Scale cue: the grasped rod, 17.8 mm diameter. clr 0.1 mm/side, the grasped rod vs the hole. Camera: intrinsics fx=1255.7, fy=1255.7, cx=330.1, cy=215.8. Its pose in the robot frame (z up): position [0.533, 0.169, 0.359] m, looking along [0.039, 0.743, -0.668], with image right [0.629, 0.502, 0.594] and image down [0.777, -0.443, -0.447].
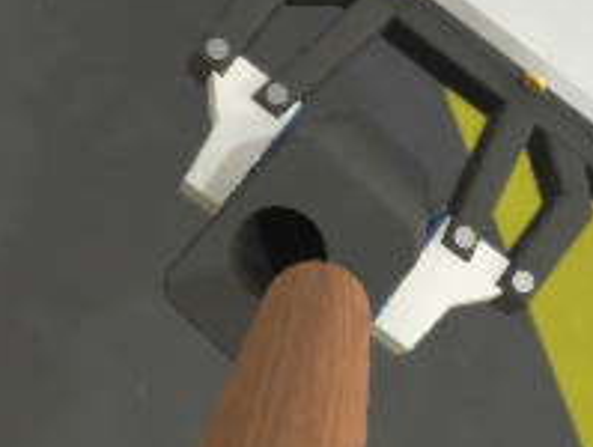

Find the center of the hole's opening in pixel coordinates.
[277, 255]
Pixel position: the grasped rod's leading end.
[316, 312]
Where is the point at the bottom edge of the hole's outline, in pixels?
[278, 303]
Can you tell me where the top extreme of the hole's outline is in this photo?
[277, 206]
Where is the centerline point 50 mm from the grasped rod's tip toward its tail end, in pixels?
[296, 402]
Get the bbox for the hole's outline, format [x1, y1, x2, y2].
[229, 206, 327, 303]
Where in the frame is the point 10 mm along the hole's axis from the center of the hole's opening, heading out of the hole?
[268, 265]
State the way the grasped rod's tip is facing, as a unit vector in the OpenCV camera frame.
[0.04, -0.15, 0.99]
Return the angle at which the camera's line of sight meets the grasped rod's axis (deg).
13°
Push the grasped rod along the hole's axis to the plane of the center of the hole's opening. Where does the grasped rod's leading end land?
[331, 287]
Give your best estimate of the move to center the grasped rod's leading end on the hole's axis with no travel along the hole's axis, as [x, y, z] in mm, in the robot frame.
[-10.5, -2.1, -3.4]
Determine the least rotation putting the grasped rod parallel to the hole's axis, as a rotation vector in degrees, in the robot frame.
[3, -2, -3]
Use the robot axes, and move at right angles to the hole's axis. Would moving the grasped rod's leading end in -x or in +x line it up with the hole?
-x
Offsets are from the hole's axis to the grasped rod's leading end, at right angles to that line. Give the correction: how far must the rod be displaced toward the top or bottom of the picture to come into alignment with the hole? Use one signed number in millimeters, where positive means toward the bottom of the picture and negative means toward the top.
-5.6 mm
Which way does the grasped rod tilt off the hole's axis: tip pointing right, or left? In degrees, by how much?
Left, 4°
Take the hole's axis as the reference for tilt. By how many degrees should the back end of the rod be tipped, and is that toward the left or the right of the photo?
4°, toward the left.
